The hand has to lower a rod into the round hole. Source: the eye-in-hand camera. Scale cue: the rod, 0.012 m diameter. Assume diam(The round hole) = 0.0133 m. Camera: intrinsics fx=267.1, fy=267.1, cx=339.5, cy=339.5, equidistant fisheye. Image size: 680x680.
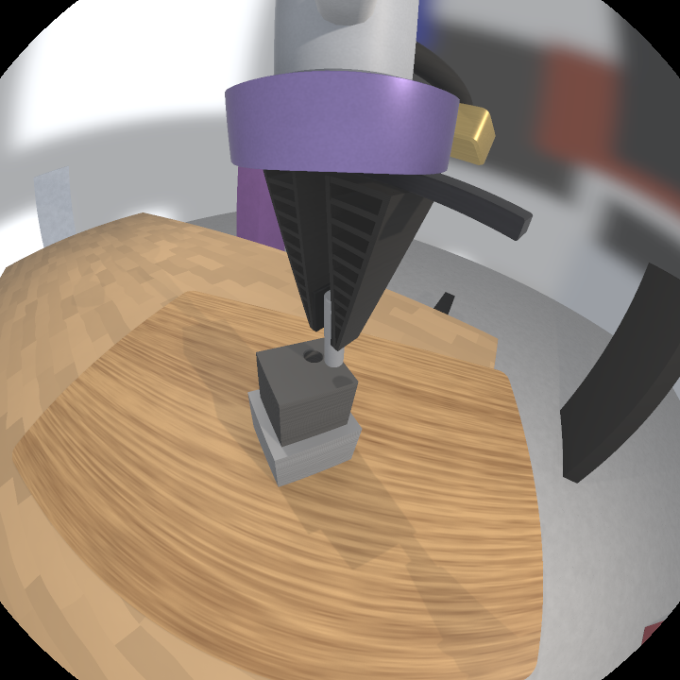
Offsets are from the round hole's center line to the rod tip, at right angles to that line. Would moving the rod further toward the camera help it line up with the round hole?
No
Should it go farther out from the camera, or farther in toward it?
Farther out from the camera, 13.8 mm.
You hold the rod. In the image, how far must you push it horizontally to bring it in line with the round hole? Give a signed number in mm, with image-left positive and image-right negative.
+13.7 mm
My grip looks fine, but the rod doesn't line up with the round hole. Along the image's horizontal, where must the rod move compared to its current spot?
To the left of it.
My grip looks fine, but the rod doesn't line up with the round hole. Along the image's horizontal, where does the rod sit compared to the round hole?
To the right of it.
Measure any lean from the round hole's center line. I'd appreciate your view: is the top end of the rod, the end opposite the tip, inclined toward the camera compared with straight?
Yes
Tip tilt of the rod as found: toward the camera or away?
As found, the tip is tilted 12° away from the camera.
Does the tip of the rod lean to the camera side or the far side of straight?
It leans to the far side, by 12°.
